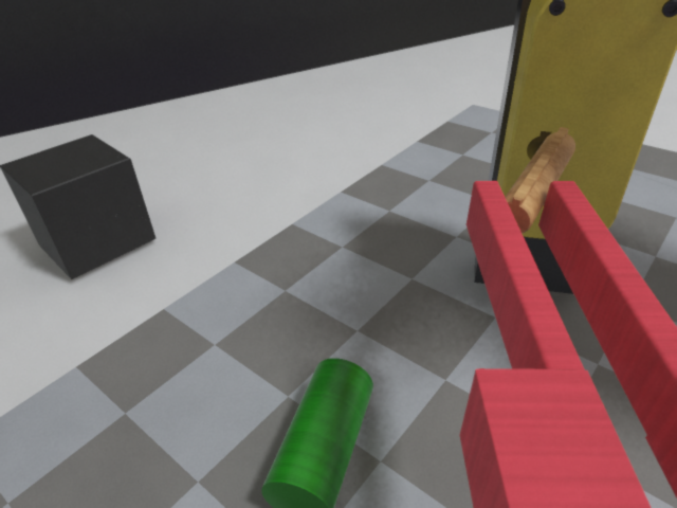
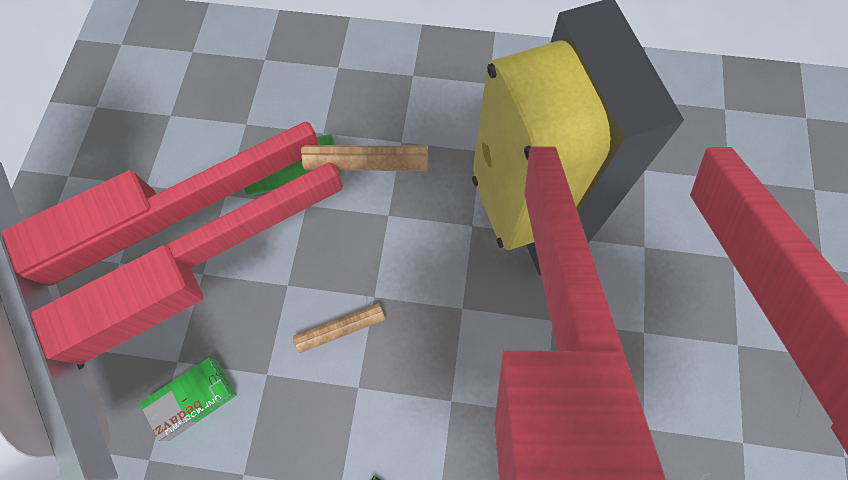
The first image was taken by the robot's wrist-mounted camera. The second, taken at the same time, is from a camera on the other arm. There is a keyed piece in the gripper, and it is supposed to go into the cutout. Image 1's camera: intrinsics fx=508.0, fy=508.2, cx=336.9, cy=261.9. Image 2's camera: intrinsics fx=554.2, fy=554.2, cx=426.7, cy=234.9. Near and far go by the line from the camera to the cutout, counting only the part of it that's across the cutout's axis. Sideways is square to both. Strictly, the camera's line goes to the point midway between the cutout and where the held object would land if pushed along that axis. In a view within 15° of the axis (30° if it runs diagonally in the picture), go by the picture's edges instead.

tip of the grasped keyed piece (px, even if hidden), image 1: [559, 145]
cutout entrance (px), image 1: [542, 149]
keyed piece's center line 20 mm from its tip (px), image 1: [540, 176]
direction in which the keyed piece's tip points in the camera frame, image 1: [0.54, -0.55, 0.64]
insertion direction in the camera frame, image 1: [0.22, -0.61, 0.76]
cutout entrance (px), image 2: [486, 154]
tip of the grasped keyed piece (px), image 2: [427, 158]
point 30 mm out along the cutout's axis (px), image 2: [409, 178]
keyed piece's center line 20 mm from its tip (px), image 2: [370, 158]
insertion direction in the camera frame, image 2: [0.95, -0.30, 0.10]
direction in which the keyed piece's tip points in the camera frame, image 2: [1.00, 0.01, -0.03]
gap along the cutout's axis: 23 mm
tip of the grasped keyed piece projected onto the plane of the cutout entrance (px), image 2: [490, 139]
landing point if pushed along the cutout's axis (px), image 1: [551, 114]
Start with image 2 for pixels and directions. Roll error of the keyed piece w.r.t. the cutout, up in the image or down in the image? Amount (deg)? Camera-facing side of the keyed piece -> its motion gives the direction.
down, 1.6 degrees
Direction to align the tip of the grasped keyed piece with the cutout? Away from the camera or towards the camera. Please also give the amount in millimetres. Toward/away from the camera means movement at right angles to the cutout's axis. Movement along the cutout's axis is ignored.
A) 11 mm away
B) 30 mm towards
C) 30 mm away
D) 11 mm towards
A
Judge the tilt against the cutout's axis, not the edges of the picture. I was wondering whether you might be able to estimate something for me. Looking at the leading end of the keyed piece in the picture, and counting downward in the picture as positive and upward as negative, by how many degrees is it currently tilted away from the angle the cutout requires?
+17.2°
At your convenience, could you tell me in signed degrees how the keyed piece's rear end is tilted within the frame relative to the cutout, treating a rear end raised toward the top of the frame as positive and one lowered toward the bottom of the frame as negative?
+17.2°
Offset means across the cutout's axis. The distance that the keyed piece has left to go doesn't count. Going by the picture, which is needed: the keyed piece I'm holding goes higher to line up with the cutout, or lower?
lower
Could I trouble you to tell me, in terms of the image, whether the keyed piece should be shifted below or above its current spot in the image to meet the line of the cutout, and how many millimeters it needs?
Below, 5 mm
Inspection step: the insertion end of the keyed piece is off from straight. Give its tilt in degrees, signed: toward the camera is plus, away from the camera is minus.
9.5°
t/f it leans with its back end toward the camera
false
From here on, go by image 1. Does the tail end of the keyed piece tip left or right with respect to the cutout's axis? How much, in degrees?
left, 18.3 degrees
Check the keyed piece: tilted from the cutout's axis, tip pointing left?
no
